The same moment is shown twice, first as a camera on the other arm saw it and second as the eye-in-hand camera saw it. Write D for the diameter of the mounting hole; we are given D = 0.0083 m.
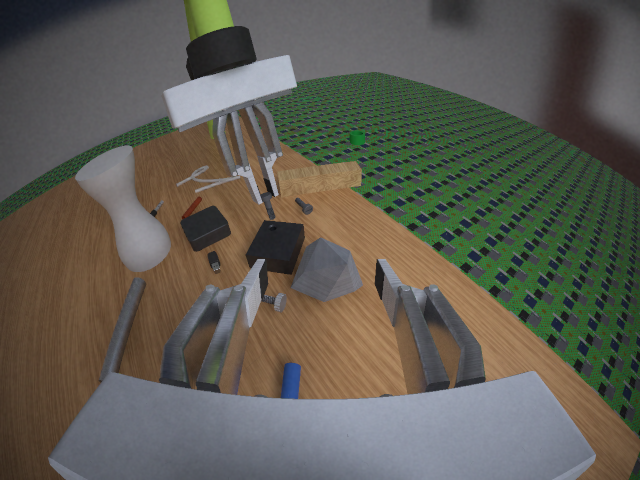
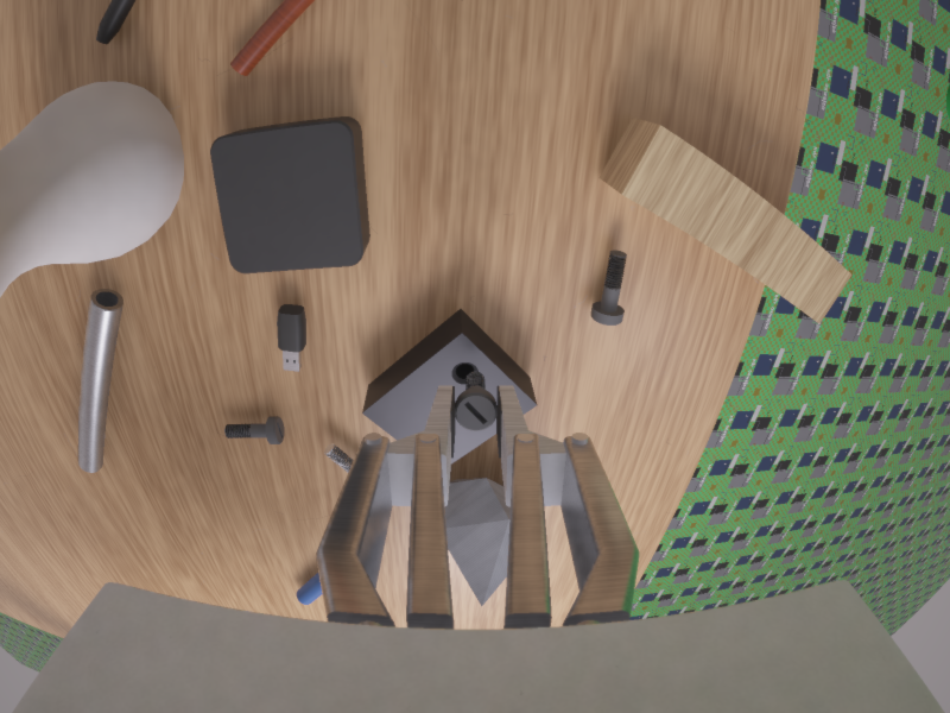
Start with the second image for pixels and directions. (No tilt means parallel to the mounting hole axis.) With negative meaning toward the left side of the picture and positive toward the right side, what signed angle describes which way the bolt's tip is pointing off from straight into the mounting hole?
+1.9°
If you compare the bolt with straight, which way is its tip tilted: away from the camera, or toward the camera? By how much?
Away from the camera, 13.3 degrees
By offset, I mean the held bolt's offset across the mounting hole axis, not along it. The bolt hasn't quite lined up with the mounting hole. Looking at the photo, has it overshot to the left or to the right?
It has overshot to the right.
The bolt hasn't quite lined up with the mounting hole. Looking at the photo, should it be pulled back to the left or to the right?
It should be pulled back to the left.
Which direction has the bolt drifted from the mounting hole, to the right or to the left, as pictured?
It has drifted to the right.
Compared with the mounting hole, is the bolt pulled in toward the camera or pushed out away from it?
Pulled in
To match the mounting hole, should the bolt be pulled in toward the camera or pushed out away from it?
Pushed out
